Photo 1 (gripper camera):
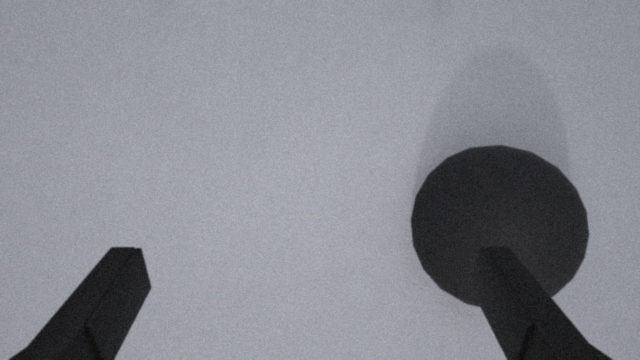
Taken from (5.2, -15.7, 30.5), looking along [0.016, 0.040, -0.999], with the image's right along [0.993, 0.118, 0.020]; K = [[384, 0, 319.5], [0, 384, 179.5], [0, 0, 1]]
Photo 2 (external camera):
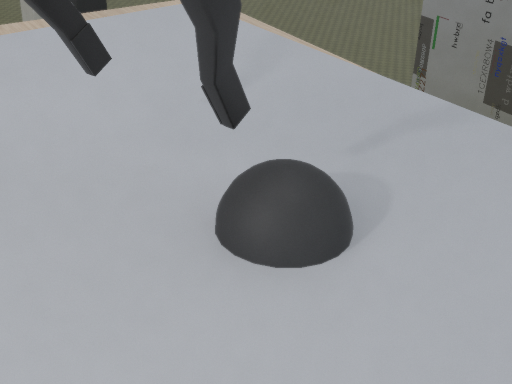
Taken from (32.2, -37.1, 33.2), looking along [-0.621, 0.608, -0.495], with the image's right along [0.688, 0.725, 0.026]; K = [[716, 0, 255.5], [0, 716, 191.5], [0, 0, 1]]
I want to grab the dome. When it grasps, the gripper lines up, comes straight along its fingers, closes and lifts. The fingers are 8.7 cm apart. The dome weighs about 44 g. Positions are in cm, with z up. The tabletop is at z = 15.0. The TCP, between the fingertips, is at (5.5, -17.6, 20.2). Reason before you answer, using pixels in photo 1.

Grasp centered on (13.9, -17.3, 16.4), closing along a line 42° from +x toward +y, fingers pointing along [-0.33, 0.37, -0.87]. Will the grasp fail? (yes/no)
Open fingertips: (446, 334) and (634, 196)
Their height above the table: 1.4 cm
Way in: clear.
The fingers overlap it by 1.1 cm from their tips.
They meet a corner or a slope.
That's too steep for friction to hold.
Answer: yes
